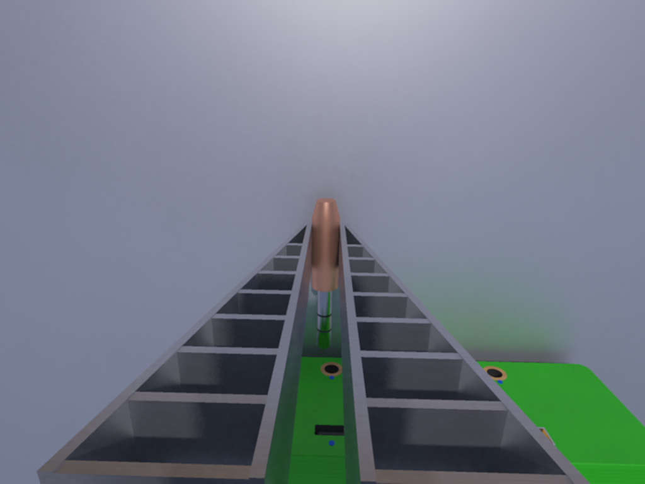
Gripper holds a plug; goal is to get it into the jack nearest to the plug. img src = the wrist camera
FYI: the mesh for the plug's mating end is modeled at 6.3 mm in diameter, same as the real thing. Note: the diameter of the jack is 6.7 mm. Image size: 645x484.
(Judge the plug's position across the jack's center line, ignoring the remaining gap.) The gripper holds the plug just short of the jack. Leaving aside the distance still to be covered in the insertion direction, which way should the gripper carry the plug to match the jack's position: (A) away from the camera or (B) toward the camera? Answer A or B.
B
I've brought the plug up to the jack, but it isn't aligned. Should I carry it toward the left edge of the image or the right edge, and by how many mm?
The right edge, 3.7 mm
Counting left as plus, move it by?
-3.7 mm
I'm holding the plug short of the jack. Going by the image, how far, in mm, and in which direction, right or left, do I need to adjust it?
3.7 mm, right
